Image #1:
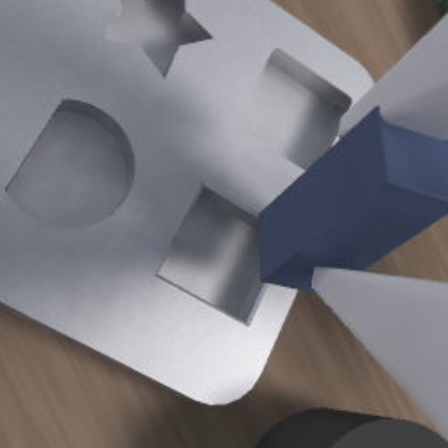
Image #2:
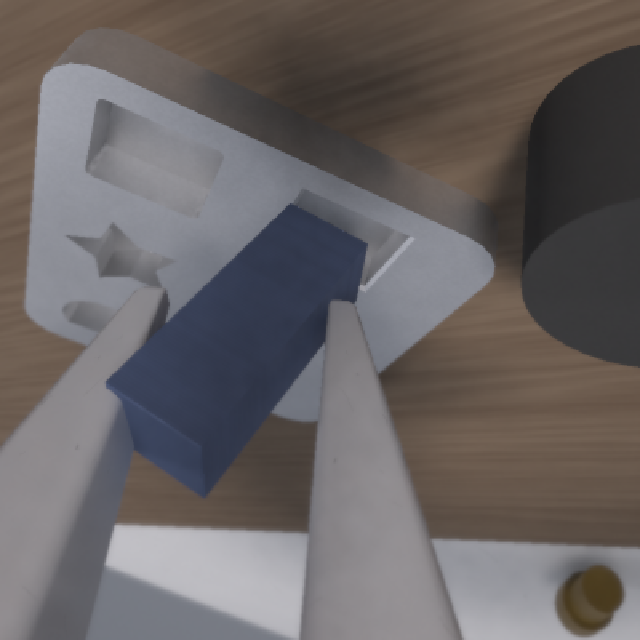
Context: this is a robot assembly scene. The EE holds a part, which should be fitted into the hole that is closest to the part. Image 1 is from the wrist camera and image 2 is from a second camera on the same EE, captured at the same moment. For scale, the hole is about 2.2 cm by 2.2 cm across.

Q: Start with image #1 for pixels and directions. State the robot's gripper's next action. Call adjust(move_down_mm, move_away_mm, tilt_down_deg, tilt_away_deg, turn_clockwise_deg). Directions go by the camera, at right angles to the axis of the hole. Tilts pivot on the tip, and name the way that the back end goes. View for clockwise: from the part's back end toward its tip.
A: adjust(-4.5, -9.9, 14, -15, 19)
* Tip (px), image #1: (290, 255)
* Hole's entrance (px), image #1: (226, 253)
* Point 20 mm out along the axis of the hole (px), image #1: (261, 241)
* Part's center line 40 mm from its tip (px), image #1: (414, 158)
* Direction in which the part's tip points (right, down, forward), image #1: [-0.52, 0.46, 0.72]
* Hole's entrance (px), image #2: (336, 244)
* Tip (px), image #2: (325, 252)
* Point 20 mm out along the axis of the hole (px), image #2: (310, 332)
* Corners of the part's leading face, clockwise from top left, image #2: (291, 202), (369, 243), (357, 299), (286, 260)
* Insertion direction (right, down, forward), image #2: [0.18, -0.72, 0.67]
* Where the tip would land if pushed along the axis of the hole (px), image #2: (338, 210)
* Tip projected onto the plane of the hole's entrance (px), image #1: (272, 260)
